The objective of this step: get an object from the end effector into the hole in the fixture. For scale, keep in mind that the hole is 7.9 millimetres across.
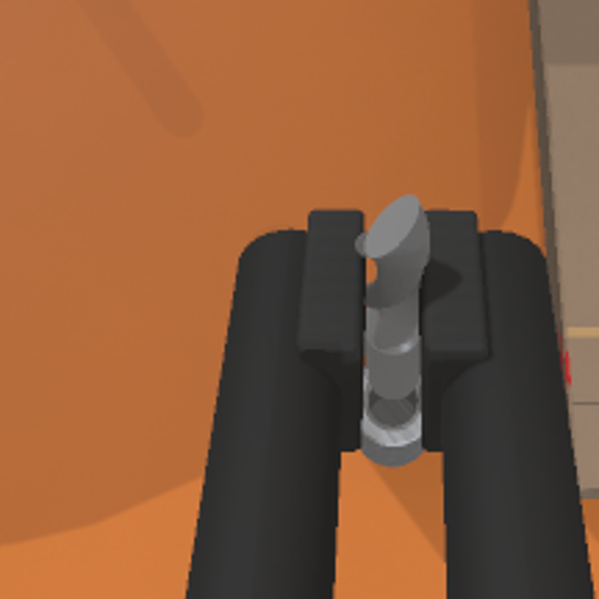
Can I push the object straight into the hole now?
Yes. It's lined up and straight, so push it straight in.

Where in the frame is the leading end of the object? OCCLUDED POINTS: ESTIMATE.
[393, 374]

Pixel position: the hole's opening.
[393, 399]

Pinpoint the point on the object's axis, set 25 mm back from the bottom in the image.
[393, 331]

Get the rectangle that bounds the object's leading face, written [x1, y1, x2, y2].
[372, 353, 414, 395]

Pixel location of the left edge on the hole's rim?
[368, 399]

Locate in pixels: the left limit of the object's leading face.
[372, 374]

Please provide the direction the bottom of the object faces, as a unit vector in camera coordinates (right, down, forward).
[-0.01, 0.46, 0.89]

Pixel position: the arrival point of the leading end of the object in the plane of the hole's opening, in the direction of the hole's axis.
[393, 399]

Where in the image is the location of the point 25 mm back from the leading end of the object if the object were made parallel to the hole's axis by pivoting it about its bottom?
[393, 331]
